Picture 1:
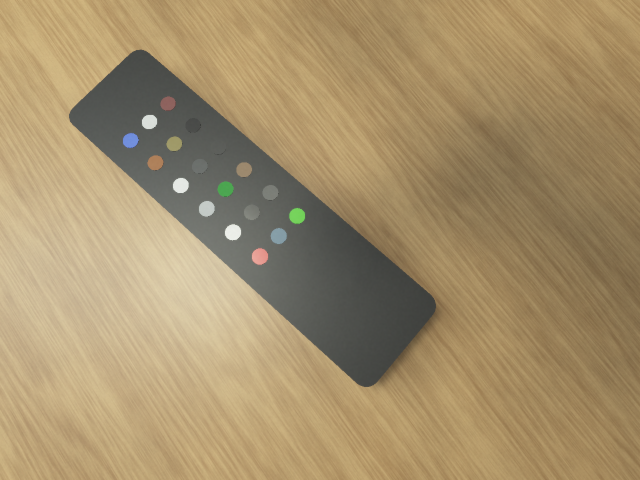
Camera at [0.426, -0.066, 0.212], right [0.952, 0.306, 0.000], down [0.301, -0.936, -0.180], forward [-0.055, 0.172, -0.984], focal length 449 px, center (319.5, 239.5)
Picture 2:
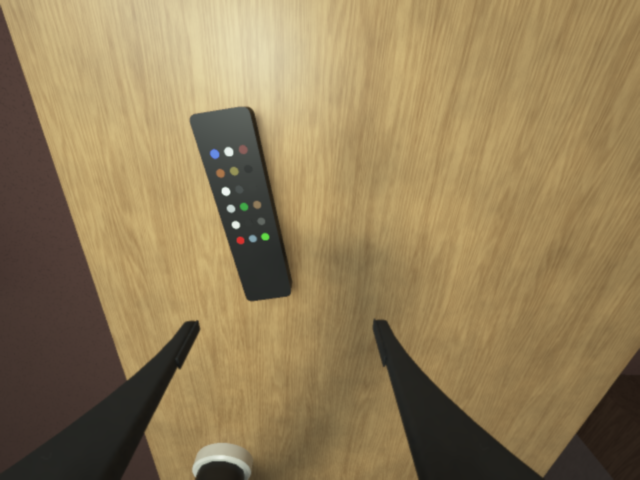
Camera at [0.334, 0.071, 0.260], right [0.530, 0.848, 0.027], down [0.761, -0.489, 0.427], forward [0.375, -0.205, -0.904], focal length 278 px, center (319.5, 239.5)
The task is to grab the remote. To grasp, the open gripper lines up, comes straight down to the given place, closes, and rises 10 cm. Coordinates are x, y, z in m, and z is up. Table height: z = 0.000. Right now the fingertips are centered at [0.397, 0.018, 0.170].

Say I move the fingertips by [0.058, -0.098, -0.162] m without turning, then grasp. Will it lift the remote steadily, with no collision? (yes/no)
no

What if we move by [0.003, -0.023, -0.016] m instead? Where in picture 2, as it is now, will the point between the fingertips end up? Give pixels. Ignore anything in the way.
[255, 326]

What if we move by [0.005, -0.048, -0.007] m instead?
[213, 362]

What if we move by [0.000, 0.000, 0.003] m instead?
[286, 329]

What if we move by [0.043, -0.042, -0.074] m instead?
[281, 316]
